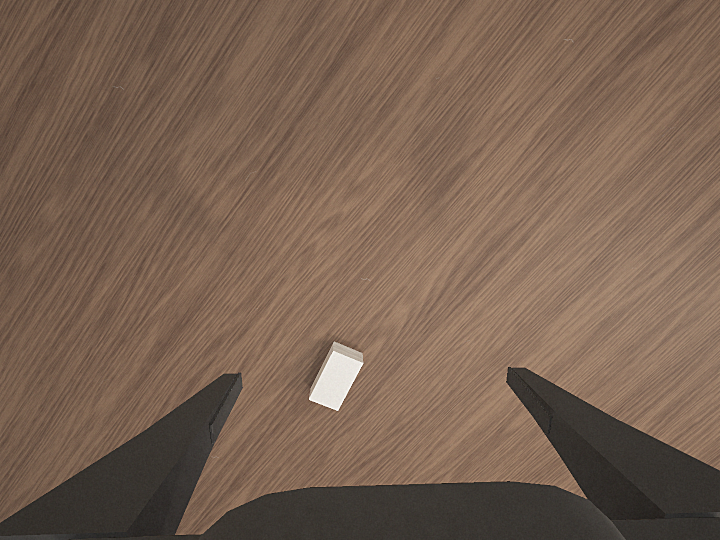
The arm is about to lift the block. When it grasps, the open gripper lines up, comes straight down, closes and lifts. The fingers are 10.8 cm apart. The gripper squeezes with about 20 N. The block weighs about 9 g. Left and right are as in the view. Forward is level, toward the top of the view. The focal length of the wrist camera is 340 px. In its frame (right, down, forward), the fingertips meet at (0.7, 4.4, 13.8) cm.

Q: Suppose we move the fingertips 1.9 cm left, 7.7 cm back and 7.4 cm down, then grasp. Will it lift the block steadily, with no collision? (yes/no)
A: no

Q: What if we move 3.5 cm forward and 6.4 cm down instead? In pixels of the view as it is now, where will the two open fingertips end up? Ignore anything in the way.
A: (271, 259) and (463, 256)

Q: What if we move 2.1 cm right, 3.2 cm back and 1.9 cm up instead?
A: (292, 481) and (573, 473)

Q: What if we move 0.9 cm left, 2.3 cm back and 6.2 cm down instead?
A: (261, 353) and (441, 350)

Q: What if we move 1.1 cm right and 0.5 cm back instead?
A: (271, 391) and (531, 385)

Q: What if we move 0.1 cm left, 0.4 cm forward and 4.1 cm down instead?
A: (264, 327) and (470, 324)

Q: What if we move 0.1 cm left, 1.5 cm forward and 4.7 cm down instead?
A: (265, 303) and (469, 300)

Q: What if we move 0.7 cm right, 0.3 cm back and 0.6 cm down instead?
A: (264, 378) and (515, 372)
